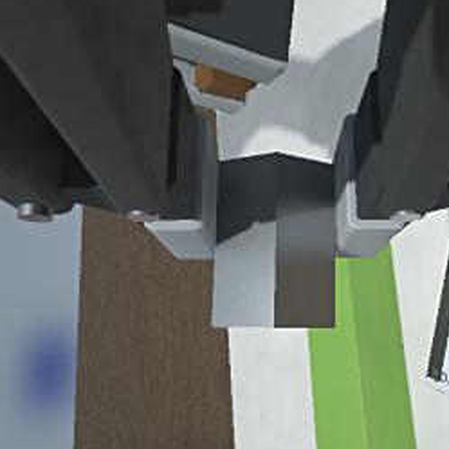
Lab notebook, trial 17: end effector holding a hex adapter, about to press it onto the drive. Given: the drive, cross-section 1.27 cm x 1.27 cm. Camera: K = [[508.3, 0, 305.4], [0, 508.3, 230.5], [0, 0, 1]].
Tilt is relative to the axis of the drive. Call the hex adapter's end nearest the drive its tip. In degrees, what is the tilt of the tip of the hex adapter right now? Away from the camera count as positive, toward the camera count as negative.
+3°

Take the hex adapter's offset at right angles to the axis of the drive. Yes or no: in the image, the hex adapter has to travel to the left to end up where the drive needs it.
Yes

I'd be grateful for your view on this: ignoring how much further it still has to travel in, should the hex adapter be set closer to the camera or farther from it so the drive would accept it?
farther

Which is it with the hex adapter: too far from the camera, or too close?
Too close to the camera, 4.9 mm.

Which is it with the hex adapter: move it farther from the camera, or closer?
Move it farther from the camera, 4.9 mm.

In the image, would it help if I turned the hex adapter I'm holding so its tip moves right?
Yes
